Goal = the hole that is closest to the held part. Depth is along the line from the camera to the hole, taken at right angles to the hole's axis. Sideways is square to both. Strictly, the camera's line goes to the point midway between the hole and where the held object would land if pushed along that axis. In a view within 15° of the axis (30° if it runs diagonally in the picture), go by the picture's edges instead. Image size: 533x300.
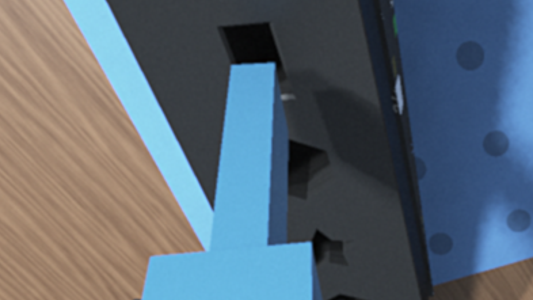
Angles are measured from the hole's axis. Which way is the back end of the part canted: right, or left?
It's canted right.
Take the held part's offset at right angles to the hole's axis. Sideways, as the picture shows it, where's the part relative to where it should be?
Too far right
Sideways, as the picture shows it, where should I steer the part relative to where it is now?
Further left
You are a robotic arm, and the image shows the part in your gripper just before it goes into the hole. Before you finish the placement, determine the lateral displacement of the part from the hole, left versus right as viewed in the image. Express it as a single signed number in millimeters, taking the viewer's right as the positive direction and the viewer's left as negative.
+2 mm
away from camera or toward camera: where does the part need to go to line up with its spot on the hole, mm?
toward camera, 2 mm
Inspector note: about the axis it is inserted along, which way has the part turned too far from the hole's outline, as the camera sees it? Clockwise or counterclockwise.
clockwise
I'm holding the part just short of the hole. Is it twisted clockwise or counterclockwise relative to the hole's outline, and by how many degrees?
Clockwise, 6 degrees.
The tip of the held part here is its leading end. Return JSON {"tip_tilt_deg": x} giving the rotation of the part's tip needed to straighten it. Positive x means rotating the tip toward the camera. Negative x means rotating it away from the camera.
{"tip_tilt_deg": 7}
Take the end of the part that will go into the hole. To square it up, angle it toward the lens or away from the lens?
Toward the lens
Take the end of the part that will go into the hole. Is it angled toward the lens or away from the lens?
Away from the lens
